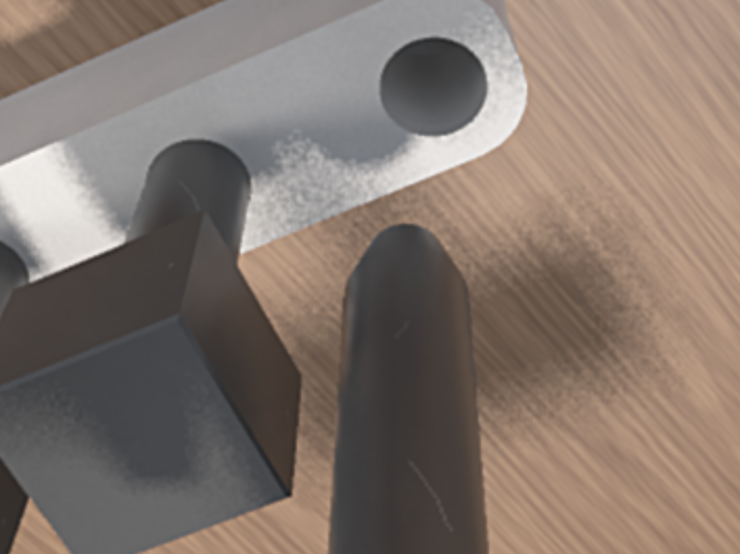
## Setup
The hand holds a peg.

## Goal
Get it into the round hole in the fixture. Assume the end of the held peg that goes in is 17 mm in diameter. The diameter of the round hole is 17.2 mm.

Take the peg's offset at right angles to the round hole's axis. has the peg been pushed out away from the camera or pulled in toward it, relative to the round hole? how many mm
pushed out away from the camera, 12.9 mm
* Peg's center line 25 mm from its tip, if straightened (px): (410, 358)
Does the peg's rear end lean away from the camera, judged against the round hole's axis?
Yes
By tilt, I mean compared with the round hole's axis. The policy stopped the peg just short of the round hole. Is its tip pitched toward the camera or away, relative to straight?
Its tip is pitched toward the camera.
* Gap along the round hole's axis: 29.0 mm
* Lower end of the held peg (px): (405, 255)
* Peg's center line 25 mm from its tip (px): (406, 370)
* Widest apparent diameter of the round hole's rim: 109 px
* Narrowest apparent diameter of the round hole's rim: 99 px
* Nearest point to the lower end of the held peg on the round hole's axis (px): (442, 171)
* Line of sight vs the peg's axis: 35°
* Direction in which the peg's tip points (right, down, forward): [0.01, -0.47, 0.88]
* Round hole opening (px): (433, 87)
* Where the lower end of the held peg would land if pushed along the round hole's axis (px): (401, 163)
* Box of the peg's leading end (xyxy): [367, 223, 443, 286]
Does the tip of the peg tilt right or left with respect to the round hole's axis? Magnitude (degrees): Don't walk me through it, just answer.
1° right
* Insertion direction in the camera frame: [-0.01, -0.41, 0.91]
